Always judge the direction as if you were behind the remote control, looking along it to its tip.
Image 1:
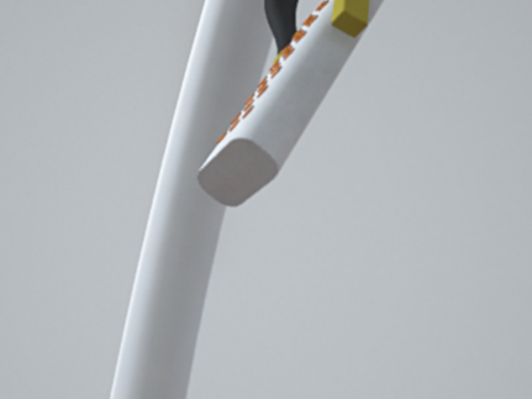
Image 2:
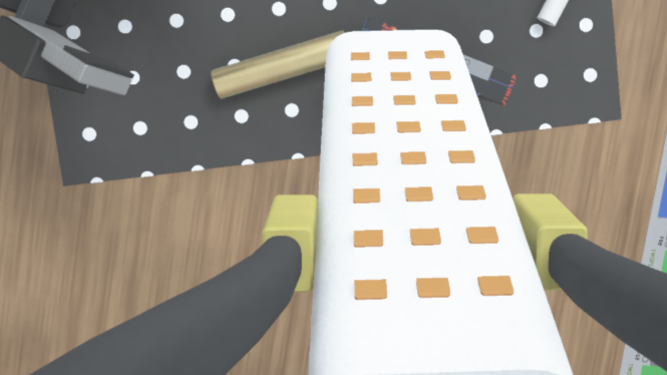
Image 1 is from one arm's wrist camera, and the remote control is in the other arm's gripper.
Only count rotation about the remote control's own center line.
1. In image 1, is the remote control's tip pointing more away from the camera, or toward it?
Toward
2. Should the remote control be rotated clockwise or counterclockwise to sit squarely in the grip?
Clockwise
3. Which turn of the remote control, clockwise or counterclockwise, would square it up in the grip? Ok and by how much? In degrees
2° clockwise
